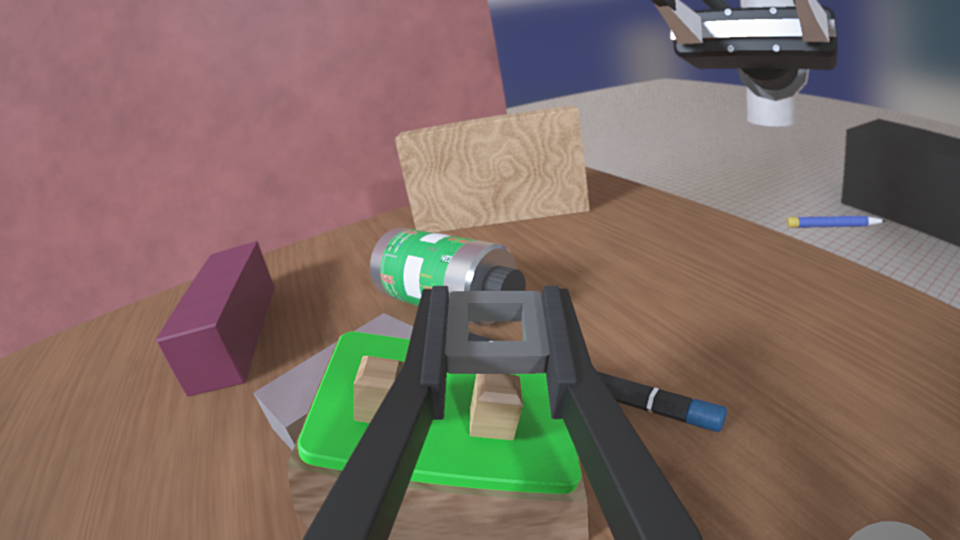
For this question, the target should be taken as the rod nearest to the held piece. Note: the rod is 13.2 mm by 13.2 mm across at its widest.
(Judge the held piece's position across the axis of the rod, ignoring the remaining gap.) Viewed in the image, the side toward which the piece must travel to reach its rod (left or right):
Right
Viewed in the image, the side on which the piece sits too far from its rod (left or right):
Left
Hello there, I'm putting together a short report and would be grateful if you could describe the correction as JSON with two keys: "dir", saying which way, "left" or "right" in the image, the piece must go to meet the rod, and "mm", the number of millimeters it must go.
{"dir": "right", "mm": 3.8}
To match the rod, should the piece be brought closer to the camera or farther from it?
Closer
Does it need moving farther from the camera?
No.
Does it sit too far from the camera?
Yes.
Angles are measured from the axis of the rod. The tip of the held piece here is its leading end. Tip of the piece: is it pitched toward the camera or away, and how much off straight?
Away, 11°
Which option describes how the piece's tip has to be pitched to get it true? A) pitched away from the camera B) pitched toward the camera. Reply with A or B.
B
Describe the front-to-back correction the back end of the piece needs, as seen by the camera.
Leaning away from the camera
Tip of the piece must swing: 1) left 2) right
1
